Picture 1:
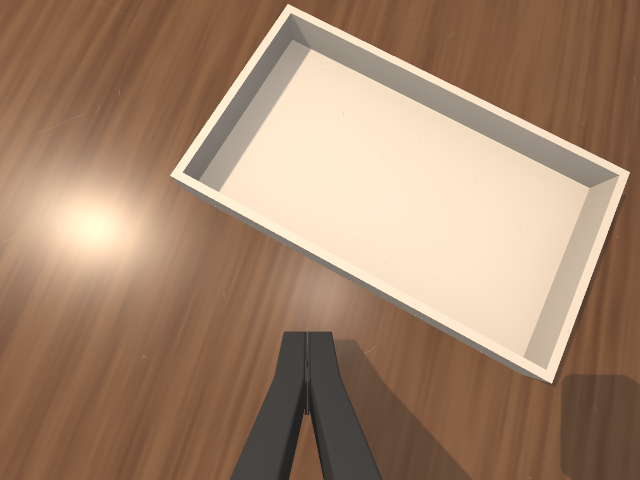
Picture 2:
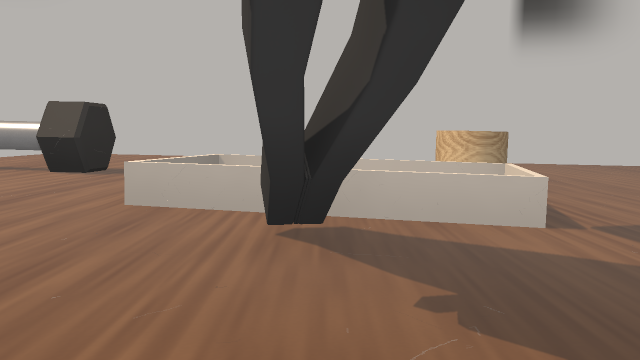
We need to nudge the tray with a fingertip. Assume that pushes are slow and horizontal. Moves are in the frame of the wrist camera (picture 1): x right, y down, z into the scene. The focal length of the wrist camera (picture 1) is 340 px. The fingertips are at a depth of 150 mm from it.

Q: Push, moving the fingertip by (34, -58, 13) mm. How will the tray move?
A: It slides along with almost no turn.

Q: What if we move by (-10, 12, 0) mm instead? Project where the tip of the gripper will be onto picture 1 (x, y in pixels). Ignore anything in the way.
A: (285, 375)

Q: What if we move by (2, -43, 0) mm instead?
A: (312, 251)
